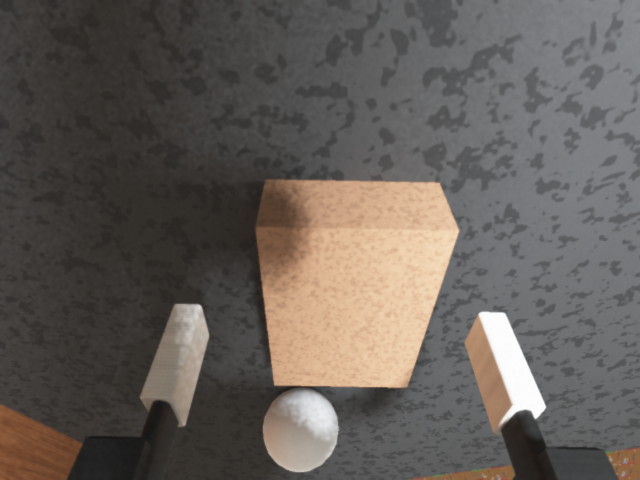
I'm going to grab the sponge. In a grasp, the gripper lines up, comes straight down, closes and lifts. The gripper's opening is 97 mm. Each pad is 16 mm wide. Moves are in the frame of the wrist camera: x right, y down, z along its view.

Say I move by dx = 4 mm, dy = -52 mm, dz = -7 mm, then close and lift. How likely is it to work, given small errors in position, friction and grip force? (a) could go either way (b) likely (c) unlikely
a

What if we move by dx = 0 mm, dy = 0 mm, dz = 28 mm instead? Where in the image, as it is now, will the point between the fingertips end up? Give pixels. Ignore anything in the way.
(335, 310)

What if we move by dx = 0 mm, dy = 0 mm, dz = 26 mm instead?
(336, 311)

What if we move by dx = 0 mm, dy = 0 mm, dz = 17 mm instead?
(336, 315)

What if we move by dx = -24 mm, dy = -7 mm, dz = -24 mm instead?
(264, 318)

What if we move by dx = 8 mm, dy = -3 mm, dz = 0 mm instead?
(360, 317)

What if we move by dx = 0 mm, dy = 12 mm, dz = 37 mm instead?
(335, 333)

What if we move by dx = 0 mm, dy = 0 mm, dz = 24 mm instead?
(336, 312)
